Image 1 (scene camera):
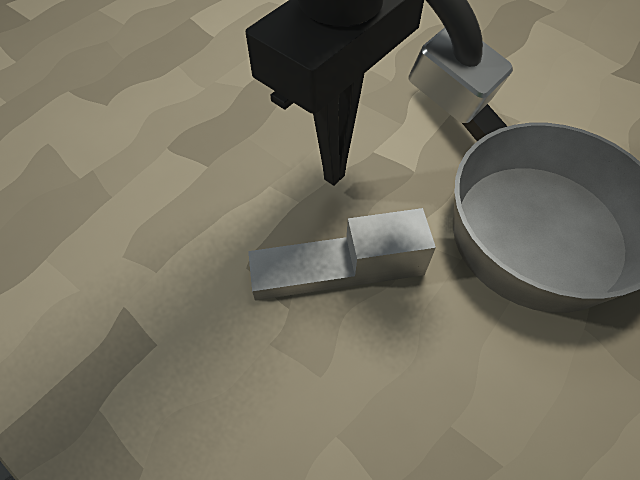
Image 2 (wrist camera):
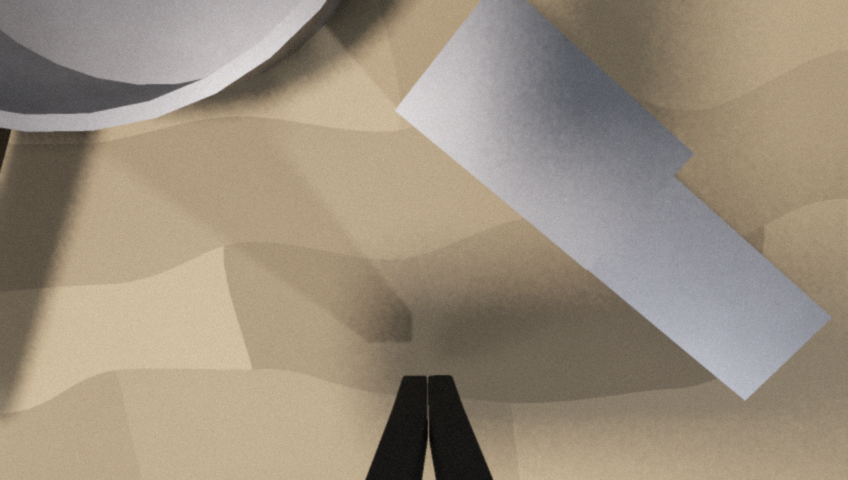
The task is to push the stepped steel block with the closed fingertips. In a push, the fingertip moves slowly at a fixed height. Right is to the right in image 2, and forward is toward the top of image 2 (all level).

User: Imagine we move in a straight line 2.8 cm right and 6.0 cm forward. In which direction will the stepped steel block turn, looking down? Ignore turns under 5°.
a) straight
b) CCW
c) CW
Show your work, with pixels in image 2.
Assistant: The push goes from (427, 392) to (533, 188).
In image 2, it goes mostly up.
The center of mass is at (585, 185). Projected to the push's height, it's at (589, 186).
The push's line passes left of the center of mass.
Pushing up, left of the center of mass, turns it clockwise.
Answer: c

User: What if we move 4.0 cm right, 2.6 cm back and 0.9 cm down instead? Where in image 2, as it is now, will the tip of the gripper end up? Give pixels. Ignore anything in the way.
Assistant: (551, 451)
